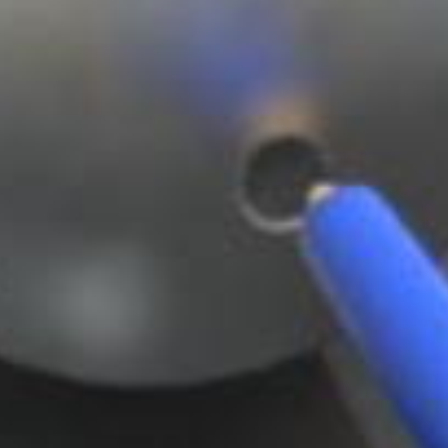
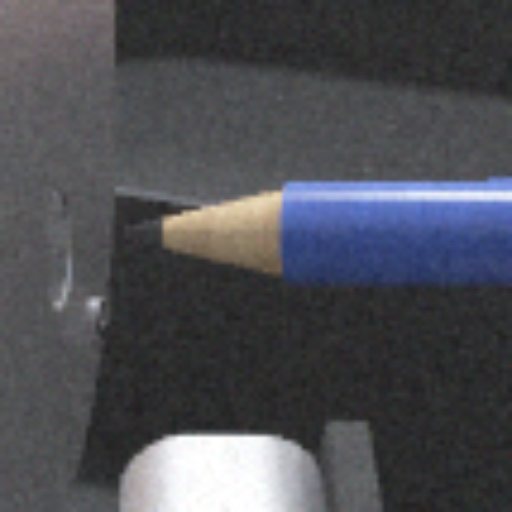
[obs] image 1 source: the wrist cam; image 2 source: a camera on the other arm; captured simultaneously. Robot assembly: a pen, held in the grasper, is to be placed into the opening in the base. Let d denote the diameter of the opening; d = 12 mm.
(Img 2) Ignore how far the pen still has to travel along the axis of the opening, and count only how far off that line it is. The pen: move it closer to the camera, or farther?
Closer

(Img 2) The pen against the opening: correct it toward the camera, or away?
toward the camera

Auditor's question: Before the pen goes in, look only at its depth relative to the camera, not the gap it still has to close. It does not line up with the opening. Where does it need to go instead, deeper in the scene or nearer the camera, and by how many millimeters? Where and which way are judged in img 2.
Nearer the camera, 2.3 mm

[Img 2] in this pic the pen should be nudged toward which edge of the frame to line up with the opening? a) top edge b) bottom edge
b
